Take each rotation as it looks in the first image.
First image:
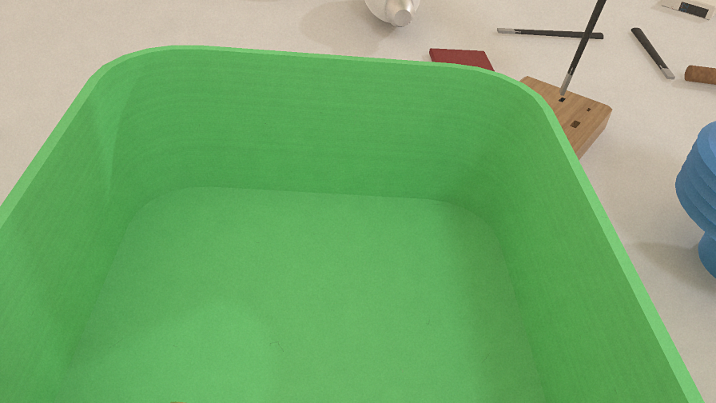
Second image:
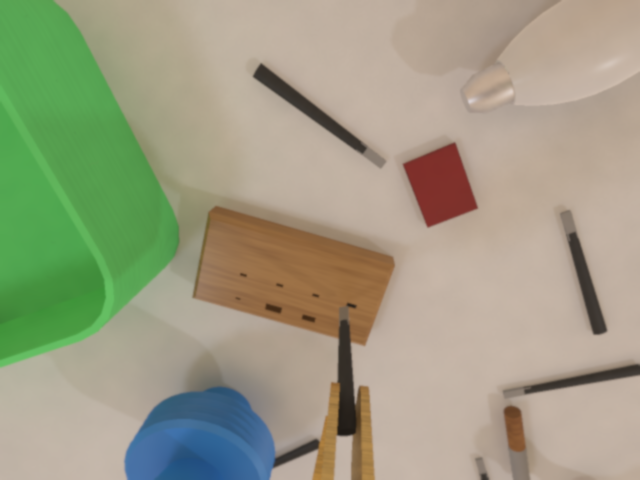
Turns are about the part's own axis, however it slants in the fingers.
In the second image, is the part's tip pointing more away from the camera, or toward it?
Away
